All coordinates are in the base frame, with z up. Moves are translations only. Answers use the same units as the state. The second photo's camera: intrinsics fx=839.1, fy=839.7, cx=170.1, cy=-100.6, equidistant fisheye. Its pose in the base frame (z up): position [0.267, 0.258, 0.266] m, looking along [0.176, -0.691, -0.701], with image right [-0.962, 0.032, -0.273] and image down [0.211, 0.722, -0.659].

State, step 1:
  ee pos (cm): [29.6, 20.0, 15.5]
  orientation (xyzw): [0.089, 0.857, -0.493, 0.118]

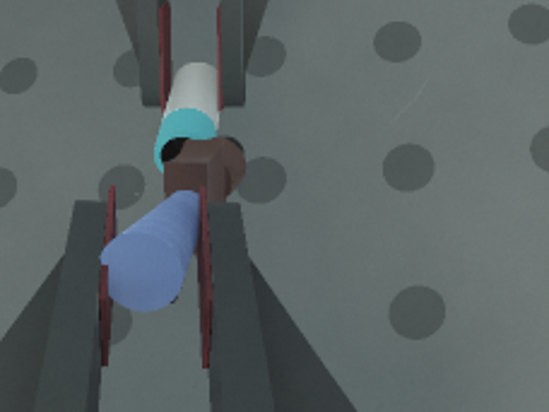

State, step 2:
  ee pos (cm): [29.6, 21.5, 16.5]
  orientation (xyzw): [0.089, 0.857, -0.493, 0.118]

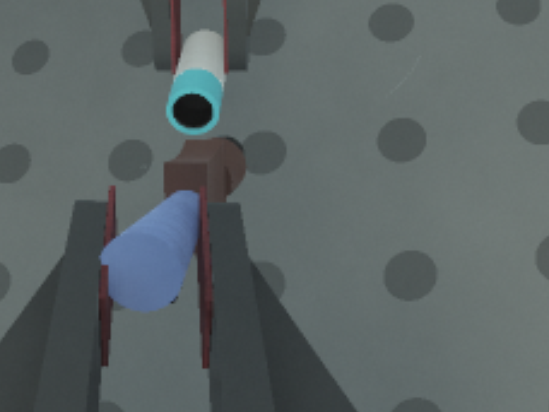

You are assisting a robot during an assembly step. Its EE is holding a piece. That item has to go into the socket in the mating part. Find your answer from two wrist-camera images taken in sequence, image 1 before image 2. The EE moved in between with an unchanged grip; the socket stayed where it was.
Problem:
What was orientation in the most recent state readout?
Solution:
[0.089, 0.857, -0.493, 0.118]
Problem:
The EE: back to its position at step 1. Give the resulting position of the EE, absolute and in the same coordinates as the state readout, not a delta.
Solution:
[29.6, 20.0, 15.5]
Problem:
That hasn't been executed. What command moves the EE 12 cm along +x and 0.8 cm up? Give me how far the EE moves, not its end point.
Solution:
[12.0, 0.0, 0.8]
